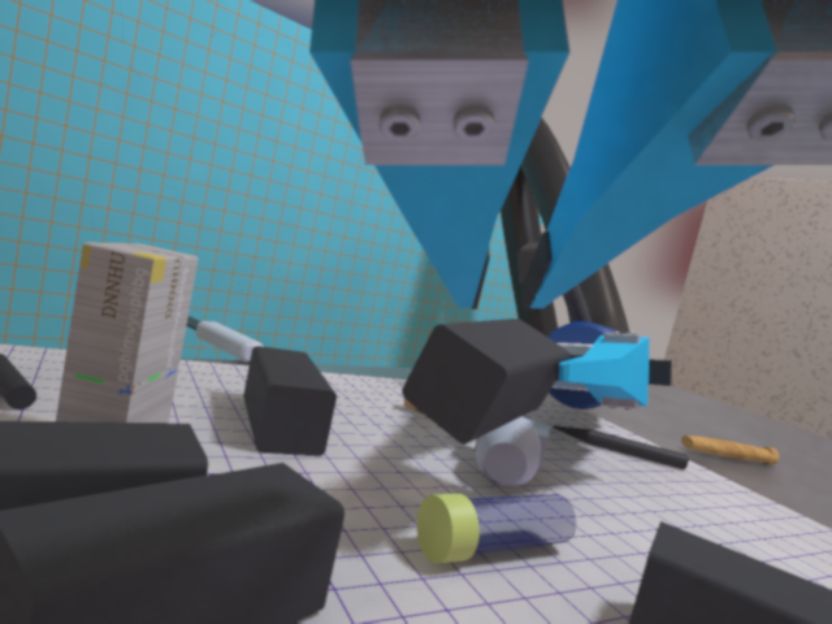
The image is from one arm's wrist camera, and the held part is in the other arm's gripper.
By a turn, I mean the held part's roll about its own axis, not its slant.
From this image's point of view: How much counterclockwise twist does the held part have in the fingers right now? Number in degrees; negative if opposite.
-29.9
